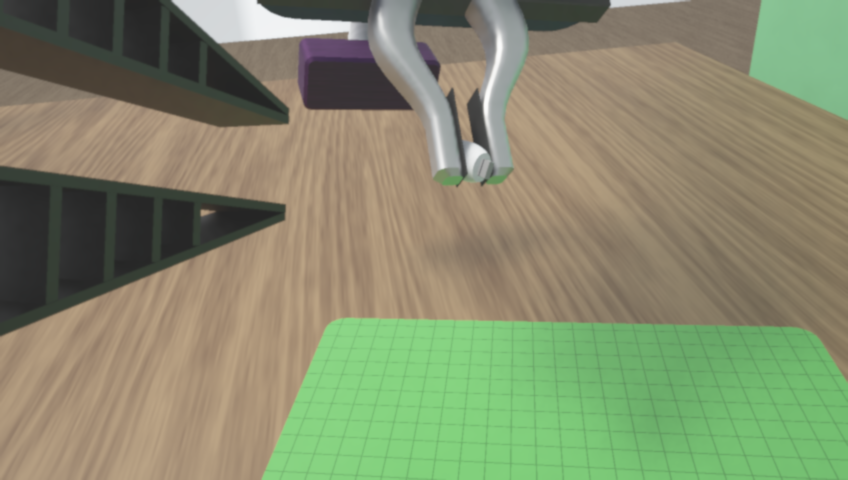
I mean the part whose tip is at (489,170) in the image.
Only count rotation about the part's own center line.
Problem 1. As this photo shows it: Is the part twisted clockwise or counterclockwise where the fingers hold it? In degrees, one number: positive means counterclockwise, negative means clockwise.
-16
